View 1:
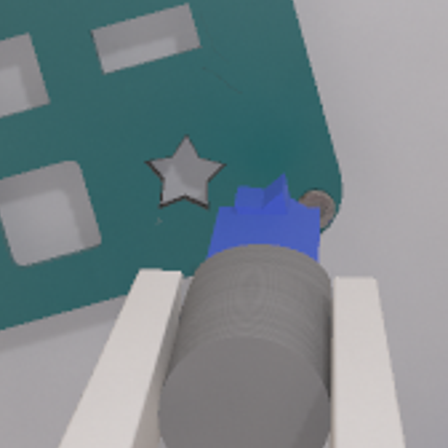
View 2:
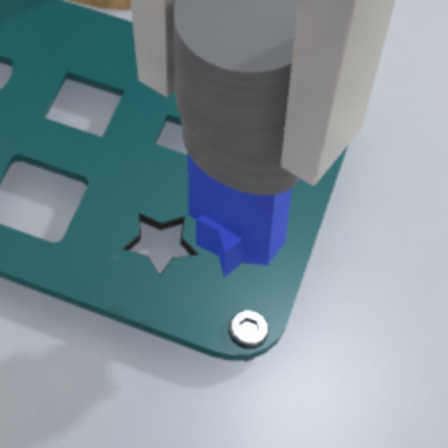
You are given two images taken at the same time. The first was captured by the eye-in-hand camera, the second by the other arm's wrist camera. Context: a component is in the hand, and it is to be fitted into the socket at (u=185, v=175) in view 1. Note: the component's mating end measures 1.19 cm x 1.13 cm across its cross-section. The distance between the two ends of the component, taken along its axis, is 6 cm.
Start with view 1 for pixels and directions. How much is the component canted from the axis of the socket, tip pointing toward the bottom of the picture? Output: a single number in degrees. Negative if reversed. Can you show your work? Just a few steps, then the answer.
Tip at (271, 208)
50 mm back along its center line: (250, 370)
If it were straight, that would be at (267, 325)
The difference has a component of 45.4 px toward the bottom of the picture
At about 8.68 px/mm, that's 45.4 / 8.68 = 5.2 mm
Its tail end leans asin(5.2 / 50) = 6° that way, so its tip points toward the top of the picture
So: -6

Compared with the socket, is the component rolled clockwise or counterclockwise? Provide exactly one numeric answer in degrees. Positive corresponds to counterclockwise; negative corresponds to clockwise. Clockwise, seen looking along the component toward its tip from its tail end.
-16

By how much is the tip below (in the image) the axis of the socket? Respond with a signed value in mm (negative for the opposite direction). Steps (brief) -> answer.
Tip at (271, 208), socket at (185, 175)
Gap along the axis ≈ 15.0 mm
Pushed straight in, it lands at (272, 184)
Its miss has a component of 9.8 px toward the bottom of the picture
Scale that way ≈ 6.02 px/mm
Offset = 9.8 / 6.02 = 1.6 mm
So: 1.6

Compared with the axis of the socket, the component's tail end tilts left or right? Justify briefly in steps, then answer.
Tip at (271, 208)
50 mm back along its center line: (250, 370)
If it were straight, that would be at (267, 325)
The difference has a component of 17.8 px left
At about 8.93 px/mm, that's 17.8 / 8.93 = 2.0 mm
Its tail end leans asin(2.0 / 50) = 2° that way, so its tip points right
So: Left
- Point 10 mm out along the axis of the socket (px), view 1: (180, 191)
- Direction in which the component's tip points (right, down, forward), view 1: [-0.01, -0.20, 0.98]
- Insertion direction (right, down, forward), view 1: [-0.05, -0.10, 0.99]
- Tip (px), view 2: (235, 245)
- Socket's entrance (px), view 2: (160, 241)
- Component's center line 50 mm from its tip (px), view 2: (245, 59)
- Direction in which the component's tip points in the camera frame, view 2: [0.12, 0.57, 0.81]
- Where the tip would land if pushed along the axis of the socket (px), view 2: (224, 292)
